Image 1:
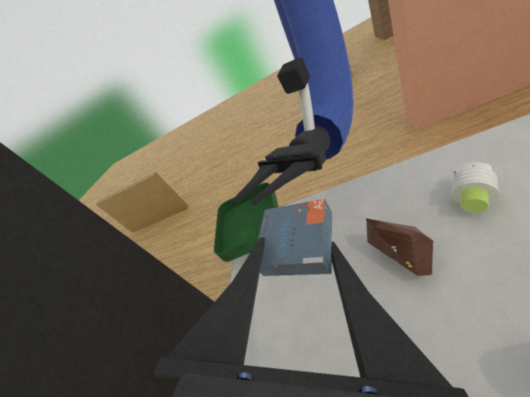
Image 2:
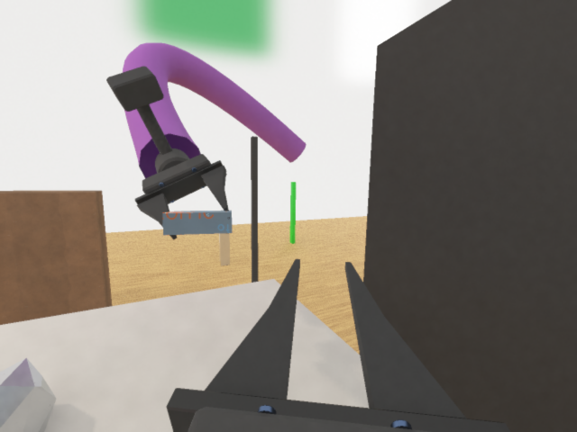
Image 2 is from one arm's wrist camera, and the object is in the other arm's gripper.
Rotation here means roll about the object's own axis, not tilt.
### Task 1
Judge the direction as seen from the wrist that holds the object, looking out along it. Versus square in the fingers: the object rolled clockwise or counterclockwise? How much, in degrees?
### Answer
27 deg counterclockwise
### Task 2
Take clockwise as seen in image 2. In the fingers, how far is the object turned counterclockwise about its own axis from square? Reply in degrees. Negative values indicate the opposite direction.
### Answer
-27
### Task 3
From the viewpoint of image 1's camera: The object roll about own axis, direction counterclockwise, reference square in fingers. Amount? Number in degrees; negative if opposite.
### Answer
27
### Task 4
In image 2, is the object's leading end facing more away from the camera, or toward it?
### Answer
Toward
